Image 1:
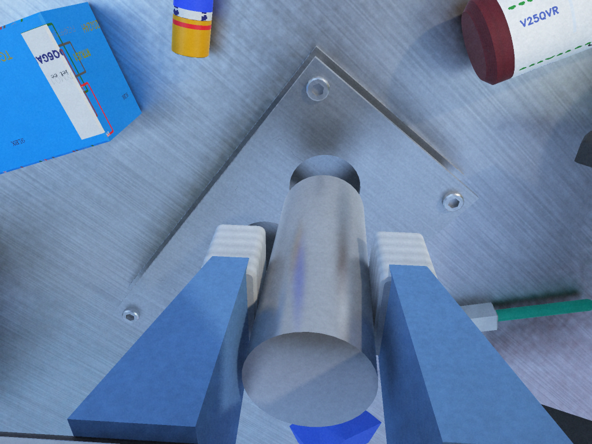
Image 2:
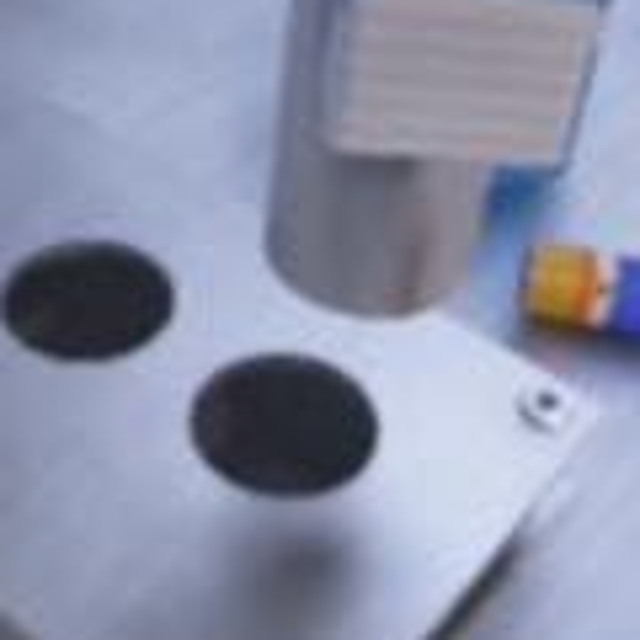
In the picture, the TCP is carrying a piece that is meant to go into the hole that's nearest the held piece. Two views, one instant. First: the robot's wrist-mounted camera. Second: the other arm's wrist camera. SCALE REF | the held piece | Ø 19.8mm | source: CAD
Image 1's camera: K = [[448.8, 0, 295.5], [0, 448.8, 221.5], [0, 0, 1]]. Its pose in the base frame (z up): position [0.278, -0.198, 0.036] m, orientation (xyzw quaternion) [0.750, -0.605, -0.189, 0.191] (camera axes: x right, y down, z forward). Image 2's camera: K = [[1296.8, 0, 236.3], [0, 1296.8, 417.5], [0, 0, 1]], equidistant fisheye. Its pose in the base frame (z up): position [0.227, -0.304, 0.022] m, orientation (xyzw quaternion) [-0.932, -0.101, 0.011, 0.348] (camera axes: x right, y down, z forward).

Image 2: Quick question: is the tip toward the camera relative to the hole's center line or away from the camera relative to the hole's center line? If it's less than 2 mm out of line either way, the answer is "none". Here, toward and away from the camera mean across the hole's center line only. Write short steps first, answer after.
Image 2: tip at [365, 250], hole at [284, 422]
Image 1: tip at [323, 212], hole at [324, 187]
Let g be the gap along the axis, d the offset away from image 2's camera, and s the offset to the right in image 2
s ≈ 5.7 mm
In image 2 it looks 17.3 mm out along the axis: 0.65 g + 0.76 d - 0.02 s = 17.3
In image 1 it looks -0.4 mm across the axis (right is positive): -0.98 d + 0.18 s = -0.4
Solving: g = 25.1 mm, d = 1.5 mm
So: none
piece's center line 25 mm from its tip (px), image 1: [318, 272]
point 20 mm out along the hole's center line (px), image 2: [300, 289]
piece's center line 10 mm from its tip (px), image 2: [380, 166]
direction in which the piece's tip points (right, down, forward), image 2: [-0.07, 0.68, 0.73]
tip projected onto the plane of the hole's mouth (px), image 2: [337, 419]
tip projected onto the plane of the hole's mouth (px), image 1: [323, 169]
